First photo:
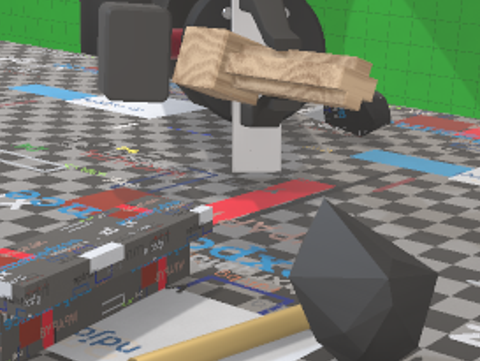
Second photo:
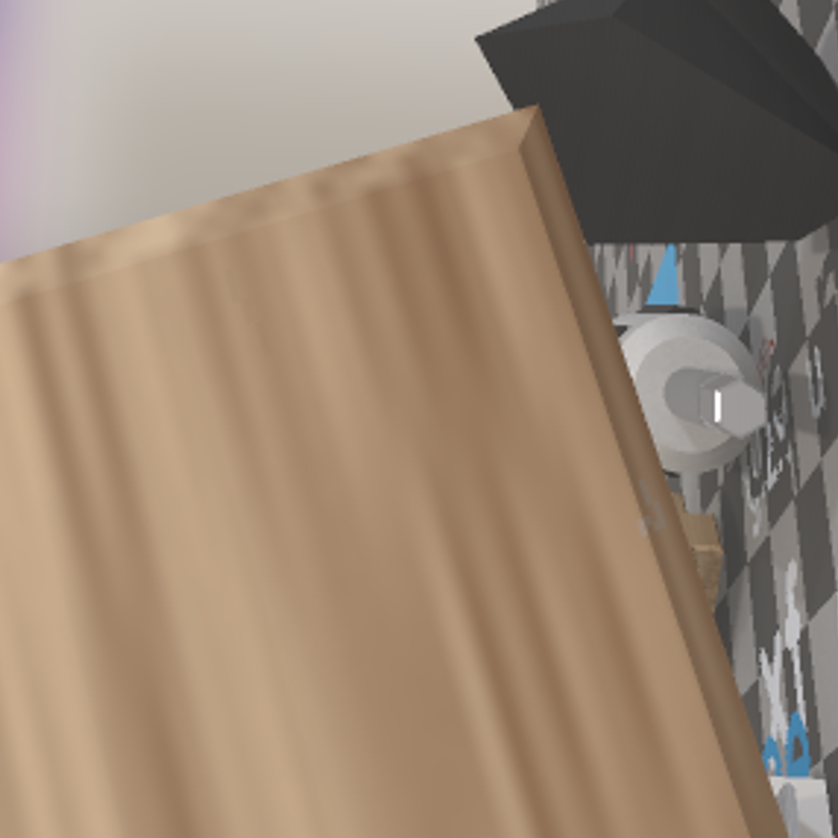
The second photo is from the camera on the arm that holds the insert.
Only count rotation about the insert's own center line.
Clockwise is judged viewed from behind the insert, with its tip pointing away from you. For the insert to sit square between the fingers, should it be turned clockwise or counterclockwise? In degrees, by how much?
19.6 degrees clockwise
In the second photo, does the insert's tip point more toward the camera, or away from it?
Away
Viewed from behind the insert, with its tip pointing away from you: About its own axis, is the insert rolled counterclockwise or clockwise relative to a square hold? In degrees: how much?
19.6 degrees counterclockwise
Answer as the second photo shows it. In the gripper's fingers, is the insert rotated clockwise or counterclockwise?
Counterclockwise
